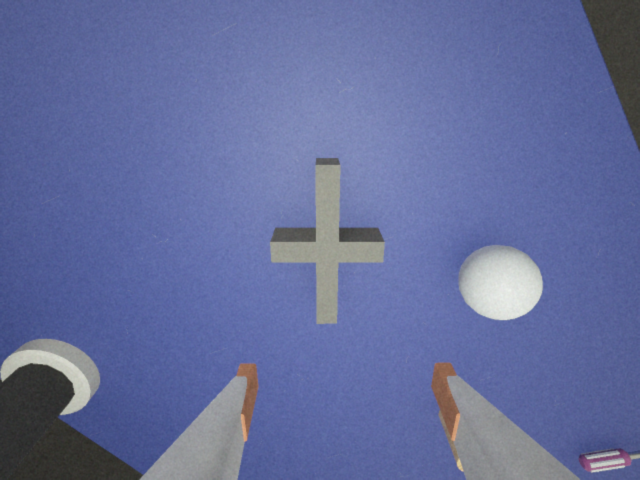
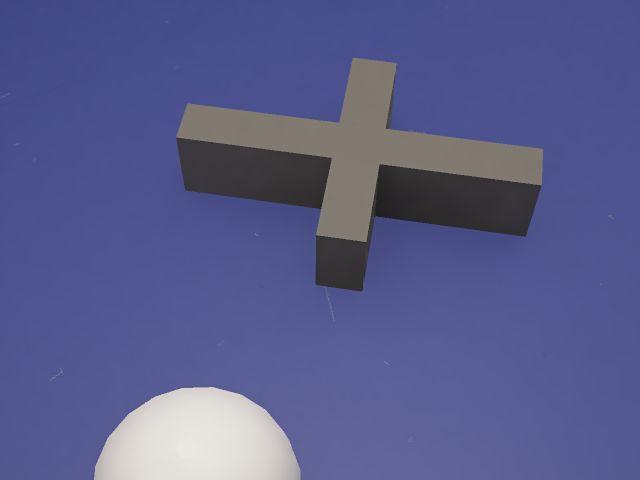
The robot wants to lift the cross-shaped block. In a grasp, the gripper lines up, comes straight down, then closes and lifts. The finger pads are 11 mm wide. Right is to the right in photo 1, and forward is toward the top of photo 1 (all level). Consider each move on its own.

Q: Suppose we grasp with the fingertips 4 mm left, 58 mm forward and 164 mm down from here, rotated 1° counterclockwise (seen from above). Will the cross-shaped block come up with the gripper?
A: Yes.

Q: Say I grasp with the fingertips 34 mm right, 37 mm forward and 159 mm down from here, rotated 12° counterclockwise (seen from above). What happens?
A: A finger hits the cross-shaped block on the way in.

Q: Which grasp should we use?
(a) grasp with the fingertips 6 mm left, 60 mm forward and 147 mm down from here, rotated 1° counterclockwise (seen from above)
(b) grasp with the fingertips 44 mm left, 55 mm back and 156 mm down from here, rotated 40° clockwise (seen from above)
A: (a)

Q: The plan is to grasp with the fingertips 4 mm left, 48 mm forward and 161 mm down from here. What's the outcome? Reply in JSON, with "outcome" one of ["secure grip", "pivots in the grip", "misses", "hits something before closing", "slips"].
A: {"outcome": "secure grip"}

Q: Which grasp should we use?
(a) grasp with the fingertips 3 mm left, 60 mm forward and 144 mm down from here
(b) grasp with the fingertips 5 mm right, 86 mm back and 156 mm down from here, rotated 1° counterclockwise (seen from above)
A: (a)

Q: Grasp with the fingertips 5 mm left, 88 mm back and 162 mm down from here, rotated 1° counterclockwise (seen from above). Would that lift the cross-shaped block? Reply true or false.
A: false

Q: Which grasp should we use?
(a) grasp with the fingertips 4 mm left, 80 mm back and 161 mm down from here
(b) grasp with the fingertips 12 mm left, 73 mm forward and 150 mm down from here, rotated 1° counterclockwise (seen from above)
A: (a)

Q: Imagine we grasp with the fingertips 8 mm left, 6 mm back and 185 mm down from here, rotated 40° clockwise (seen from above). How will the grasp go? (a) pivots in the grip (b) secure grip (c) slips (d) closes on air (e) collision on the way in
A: e

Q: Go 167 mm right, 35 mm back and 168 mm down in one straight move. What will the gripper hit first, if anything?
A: The ball
